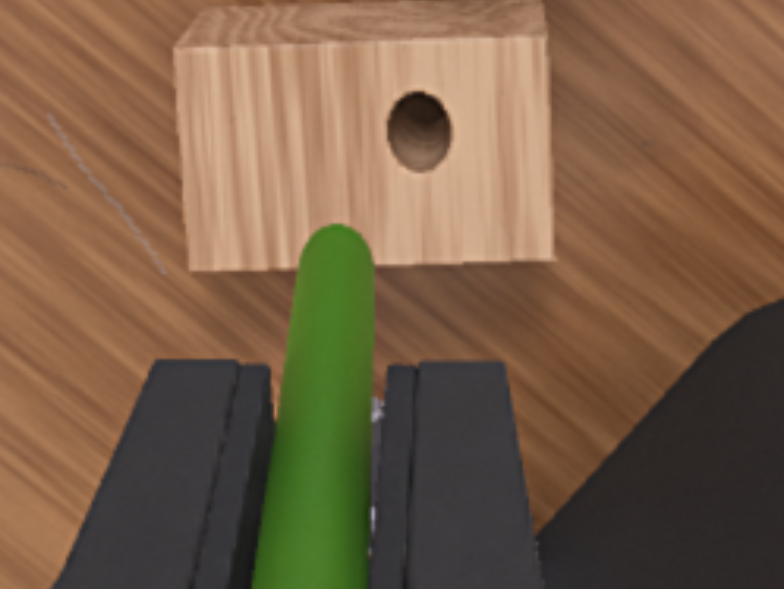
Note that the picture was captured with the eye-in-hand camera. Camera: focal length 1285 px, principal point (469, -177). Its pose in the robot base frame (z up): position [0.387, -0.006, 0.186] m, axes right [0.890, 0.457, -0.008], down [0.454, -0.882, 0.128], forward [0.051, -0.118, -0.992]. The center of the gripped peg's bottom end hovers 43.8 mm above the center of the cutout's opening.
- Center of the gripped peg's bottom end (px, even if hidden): (336, 270)
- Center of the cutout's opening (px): (419, 133)
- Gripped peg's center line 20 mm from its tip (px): (327, 380)
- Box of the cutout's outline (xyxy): [386, 92, 451, 173]
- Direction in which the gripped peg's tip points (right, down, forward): [-0.06, -0.12, 0.99]
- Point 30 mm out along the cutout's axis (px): (406, 232)
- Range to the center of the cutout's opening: 17.7 cm
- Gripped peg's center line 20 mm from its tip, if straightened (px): (310, 381)
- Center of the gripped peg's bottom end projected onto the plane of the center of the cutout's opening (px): (372, 115)
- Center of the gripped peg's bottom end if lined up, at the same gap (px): (398, 294)
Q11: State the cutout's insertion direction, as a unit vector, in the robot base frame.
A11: [0.00, 0.00, -1.00]
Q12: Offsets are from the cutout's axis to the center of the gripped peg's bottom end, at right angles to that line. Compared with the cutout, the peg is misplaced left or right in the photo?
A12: Left
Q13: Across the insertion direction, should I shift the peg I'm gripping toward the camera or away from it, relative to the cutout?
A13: I should shift it away from the camera.
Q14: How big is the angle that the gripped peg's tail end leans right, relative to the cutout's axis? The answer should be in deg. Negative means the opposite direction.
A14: +4
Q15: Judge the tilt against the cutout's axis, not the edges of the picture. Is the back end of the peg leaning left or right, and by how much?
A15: Right, 4°
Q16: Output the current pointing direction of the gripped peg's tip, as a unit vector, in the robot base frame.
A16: [-0.06, -0.04, -1.00]
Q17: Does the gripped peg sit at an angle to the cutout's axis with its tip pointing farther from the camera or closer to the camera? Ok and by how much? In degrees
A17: 1 degree farther
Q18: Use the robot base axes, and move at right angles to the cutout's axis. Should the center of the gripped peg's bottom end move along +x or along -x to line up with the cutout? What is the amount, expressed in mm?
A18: 6.6 mm +x
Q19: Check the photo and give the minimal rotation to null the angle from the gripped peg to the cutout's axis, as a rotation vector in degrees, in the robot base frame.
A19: [2, -4, 0]
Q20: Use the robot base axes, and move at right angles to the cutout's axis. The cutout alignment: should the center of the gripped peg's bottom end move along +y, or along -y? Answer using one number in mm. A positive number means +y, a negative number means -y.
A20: +0.6
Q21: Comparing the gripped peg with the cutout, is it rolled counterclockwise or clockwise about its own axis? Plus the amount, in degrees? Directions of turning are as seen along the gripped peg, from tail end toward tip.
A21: 2 degrees clockwise
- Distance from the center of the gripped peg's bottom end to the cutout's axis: 6.7 mm
